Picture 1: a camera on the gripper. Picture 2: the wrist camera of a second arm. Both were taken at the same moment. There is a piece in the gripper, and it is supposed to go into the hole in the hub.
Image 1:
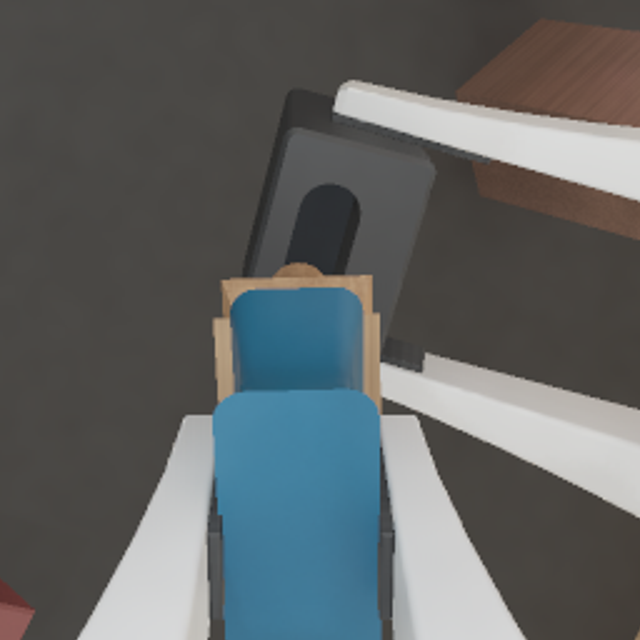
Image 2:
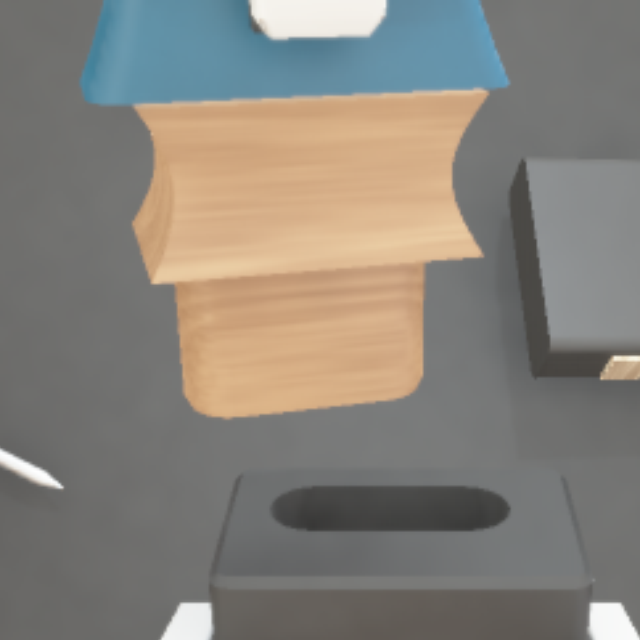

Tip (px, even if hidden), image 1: (300, 336)
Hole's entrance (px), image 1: (317, 259)
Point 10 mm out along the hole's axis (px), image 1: (318, 277)
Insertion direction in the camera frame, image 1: [0.00, -0.32, 0.95]
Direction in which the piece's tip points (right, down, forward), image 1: [0.00, -0.32, 0.95]
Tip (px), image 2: (306, 392)
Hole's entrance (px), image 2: (390, 507)
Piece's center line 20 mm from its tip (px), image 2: (300, 222)
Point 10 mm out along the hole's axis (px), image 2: (389, 432)
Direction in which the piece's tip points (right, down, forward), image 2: [0.00, 0.90, 0.44]
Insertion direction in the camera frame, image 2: [0.00, 0.90, 0.44]
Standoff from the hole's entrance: 0.0148 m
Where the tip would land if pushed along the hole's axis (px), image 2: (310, 504)
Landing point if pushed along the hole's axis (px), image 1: (300, 306)
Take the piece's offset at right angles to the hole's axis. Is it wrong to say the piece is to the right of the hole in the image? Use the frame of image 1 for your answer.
Yes
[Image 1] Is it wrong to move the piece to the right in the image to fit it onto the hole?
No
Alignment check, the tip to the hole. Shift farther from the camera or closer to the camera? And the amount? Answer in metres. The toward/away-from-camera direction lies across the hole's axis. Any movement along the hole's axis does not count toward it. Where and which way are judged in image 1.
0.0092 m closer
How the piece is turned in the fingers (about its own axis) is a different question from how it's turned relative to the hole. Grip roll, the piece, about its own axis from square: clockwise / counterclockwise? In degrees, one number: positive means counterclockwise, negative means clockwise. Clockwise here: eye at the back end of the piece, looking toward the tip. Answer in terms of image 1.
2
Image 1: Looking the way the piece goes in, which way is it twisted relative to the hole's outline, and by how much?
Counterclockwise, 16°
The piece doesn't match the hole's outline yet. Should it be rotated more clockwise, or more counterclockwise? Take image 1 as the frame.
It should be rotated more clockwise.
